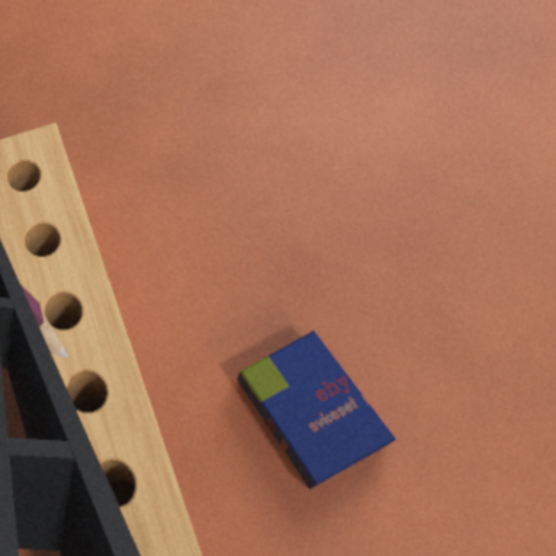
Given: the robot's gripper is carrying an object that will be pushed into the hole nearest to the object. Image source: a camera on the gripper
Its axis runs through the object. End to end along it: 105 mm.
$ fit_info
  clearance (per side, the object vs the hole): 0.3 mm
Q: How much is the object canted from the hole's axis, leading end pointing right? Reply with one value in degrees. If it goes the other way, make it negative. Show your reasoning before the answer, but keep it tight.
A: Leading end at (65, 356)
10 mm back along its center line: (46, 338)
If it were straight, that would be at (60, 344)
The difference has a component of 13.6 px left
At about 4.71 px/mm, that's 13.6 / 4.71 = 2.9 mm
Its upper end leans asin(2.9 / 10) = 17° that way, so its leading end points right
Answer: 17
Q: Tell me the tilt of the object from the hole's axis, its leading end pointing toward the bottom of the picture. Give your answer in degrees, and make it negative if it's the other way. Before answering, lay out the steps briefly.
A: Leading end at (65, 356)
10 mm back along its center line: (46, 338)
If it were straight, that would be at (60, 344)
The difference has a component of 7.3 px toward the top of the picture
At about 4.79 px/mm, that's 7.3 / 4.79 = 1.5 mm
Its upper end leans asin(1.5 / 10) = 9° that way, so its leading end points toward the bottom of the picture
Answer: 9
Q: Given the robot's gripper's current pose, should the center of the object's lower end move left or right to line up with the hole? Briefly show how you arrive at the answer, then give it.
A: Leading end at (65, 356), hole at (86, 391)
Gap along the axis ≈ 20.1 mm
Pushed straight in, it lands at (75, 376)
Its miss has a component of 9.8 px left
Scale that way ≈ 4.15 px/mm
Offset = 9.8 / 4.15 = 2.4 mm
Answer: right
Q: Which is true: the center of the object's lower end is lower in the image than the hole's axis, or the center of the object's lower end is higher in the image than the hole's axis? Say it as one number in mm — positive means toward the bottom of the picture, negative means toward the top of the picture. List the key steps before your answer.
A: Leading end at (65, 356), hole at (86, 391)
Gap along the axis ≈ 20.1 mm
Pushed straight in, it lands at (75, 376)
Its miss has a component of 15.2 px toward the top of the picture
Scale that way ≈ 4.32 px/mm
Offset = 15.2 / 4.32 = 3.5 mm
Answer: -3.5
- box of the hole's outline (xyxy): [66, 370, 106, 412]
